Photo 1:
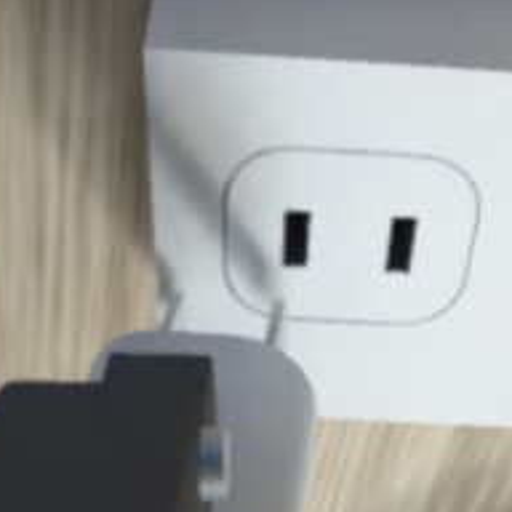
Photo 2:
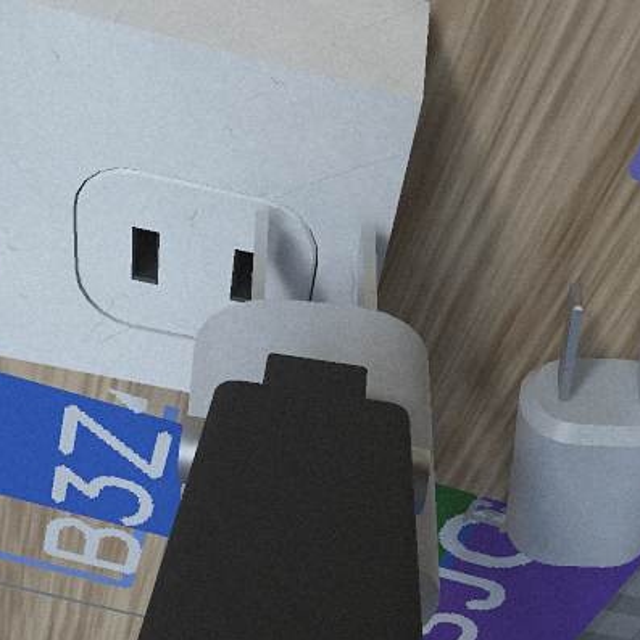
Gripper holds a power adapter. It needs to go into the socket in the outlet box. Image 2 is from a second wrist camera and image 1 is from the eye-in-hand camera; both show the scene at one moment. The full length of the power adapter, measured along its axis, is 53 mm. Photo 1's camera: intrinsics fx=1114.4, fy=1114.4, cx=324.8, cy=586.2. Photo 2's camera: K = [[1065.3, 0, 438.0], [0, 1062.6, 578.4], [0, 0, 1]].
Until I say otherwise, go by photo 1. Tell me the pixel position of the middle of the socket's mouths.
[348, 242]
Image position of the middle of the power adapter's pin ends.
[230, 316]
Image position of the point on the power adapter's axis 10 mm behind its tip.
[217, 359]
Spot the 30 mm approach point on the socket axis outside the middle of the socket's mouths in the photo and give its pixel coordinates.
[354, 415]
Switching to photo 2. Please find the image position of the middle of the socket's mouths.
[195, 267]
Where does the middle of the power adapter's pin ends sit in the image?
[314, 233]
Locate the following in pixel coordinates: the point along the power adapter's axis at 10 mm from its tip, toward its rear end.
[313, 295]
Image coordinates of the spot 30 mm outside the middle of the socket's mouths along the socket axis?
[150, 430]
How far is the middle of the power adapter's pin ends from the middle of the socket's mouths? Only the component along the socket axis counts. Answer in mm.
2.2 mm
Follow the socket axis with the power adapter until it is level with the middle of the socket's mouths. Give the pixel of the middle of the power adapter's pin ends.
[315, 223]
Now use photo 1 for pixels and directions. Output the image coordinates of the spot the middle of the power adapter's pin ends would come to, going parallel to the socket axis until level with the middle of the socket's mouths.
[231, 305]
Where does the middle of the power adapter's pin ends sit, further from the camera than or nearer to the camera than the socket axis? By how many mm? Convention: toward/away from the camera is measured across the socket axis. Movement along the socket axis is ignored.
10.0 mm further
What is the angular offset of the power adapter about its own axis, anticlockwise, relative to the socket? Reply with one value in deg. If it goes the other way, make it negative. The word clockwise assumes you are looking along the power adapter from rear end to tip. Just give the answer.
3
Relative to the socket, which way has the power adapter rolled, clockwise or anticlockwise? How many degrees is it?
3° anticlockwise
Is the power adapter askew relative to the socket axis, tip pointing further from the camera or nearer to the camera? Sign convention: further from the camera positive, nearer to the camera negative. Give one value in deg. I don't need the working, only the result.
8
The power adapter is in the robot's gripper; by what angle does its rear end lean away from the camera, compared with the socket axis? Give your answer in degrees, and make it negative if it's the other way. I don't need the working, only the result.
-8
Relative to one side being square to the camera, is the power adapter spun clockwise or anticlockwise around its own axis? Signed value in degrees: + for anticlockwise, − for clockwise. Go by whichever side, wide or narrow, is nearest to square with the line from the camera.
17
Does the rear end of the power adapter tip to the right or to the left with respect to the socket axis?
left
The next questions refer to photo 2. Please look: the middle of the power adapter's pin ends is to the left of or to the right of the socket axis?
right
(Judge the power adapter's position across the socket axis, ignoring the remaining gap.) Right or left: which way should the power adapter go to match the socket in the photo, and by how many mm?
Left, 13.2 mm
